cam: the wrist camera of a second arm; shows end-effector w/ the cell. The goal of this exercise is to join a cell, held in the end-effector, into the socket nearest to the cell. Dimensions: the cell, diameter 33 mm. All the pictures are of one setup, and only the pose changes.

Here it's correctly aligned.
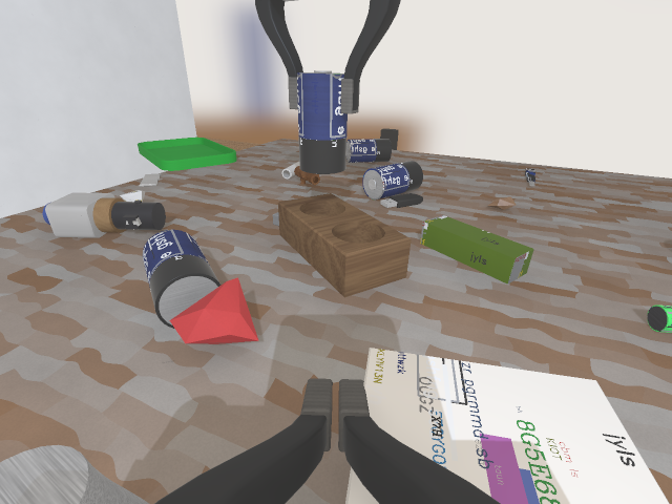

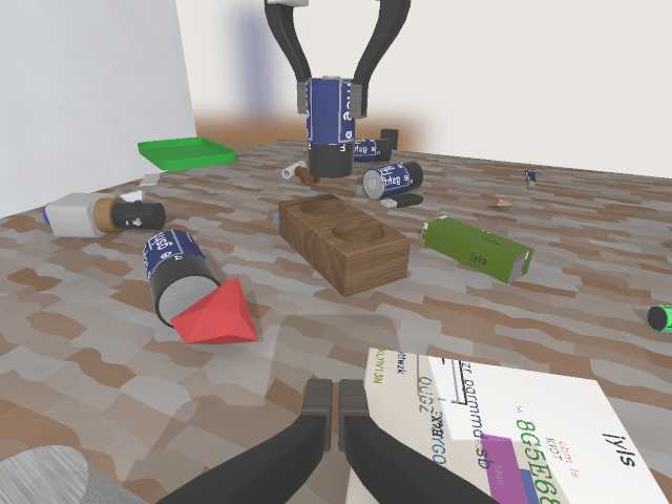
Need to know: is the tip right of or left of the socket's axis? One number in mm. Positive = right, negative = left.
5.5
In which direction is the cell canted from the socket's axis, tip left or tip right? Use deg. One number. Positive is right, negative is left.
0.0
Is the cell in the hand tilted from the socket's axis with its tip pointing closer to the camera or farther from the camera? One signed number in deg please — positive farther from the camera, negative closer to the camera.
0.0
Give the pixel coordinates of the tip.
[330, 172]
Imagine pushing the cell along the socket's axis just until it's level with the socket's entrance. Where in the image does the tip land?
[330, 207]
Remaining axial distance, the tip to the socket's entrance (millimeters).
27.0 mm

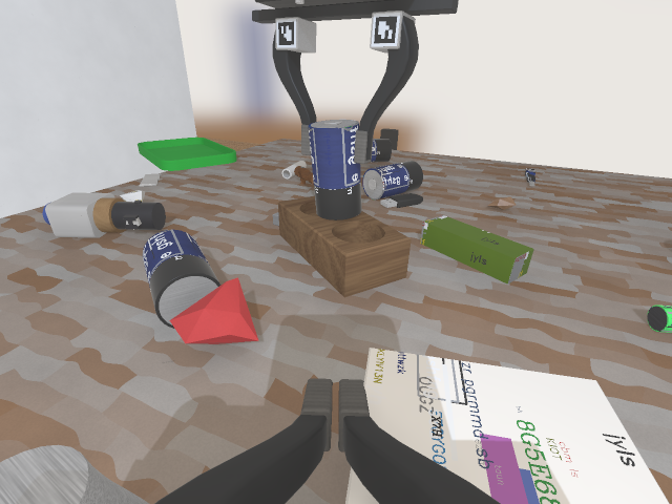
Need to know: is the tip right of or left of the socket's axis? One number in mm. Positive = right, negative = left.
12.1
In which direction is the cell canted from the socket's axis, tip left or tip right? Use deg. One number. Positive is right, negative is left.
4.6
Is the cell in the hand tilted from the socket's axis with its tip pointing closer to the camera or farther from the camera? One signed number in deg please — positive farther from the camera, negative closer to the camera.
1.9
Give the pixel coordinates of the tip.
[339, 211]
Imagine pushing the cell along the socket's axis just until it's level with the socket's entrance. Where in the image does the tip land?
[339, 213]
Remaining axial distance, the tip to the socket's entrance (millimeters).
1.4 mm

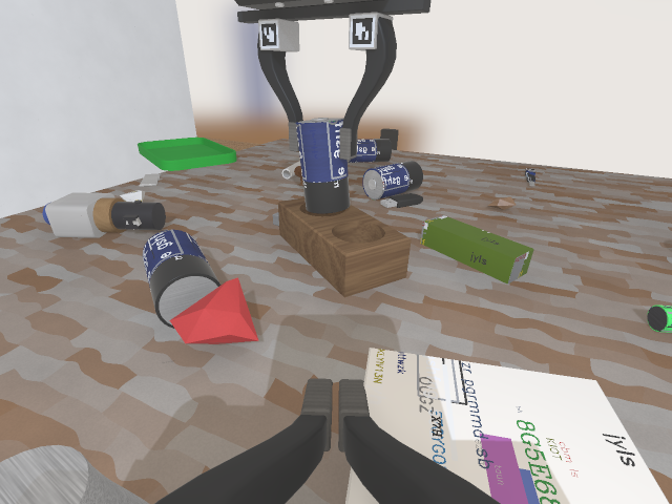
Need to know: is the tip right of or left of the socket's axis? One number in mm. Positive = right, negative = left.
4.0
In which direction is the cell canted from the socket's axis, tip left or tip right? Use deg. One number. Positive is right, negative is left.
5.5
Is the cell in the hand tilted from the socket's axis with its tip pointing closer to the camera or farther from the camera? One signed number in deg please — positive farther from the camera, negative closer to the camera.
-3.2
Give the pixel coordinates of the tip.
[328, 206]
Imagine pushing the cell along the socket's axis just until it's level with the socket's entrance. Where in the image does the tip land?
[328, 209]
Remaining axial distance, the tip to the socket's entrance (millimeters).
1.8 mm

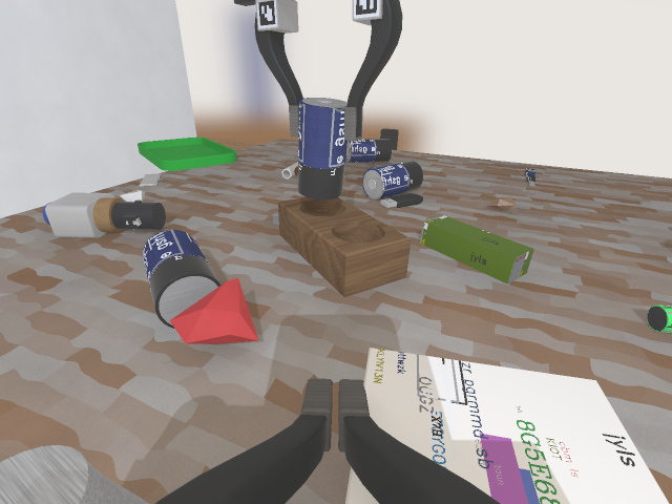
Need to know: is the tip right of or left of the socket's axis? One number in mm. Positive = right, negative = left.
-2.0
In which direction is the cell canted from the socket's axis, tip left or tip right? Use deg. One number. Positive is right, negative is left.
-3.4
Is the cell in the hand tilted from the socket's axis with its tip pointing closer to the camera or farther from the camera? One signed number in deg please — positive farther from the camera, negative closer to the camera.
5.4
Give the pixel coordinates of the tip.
[320, 190]
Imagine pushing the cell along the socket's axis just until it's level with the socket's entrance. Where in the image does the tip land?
[320, 208]
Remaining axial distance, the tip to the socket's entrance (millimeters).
13.9 mm

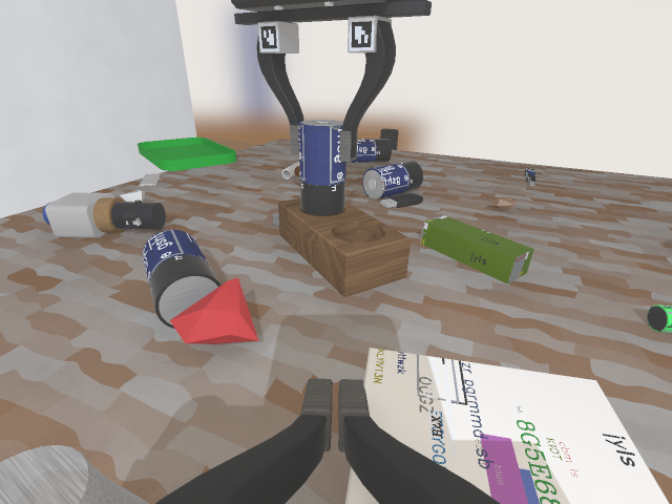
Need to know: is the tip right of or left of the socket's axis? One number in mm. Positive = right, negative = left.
0.0
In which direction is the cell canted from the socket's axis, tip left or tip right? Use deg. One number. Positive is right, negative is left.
0.0
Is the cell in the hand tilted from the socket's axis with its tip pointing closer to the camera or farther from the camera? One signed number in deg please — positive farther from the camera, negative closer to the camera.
0.0
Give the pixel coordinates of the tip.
[322, 208]
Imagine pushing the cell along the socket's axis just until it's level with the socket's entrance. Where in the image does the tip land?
[322, 208]
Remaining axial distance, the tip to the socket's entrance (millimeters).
0.2 mm
